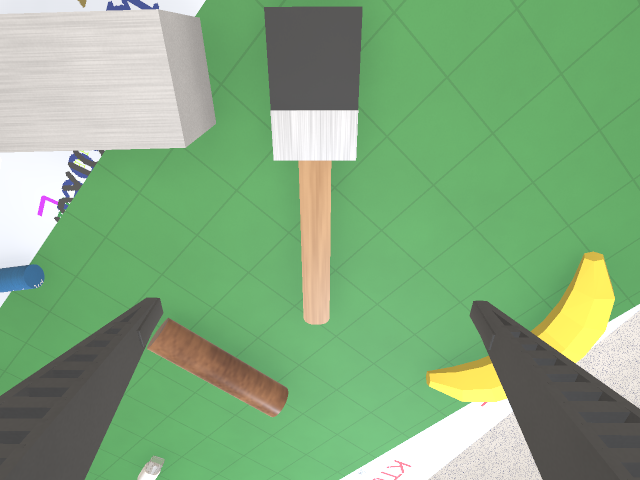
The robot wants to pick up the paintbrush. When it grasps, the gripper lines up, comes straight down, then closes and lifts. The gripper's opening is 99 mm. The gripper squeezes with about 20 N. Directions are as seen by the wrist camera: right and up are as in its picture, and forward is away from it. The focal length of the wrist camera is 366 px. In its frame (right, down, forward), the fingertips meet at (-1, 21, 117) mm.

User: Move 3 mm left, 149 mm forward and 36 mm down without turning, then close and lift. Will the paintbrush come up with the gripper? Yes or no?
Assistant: No

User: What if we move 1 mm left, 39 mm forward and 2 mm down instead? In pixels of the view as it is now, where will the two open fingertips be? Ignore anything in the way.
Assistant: (198, 293) and (430, 295)

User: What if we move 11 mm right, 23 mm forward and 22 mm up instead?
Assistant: (217, 237) and (475, 239)
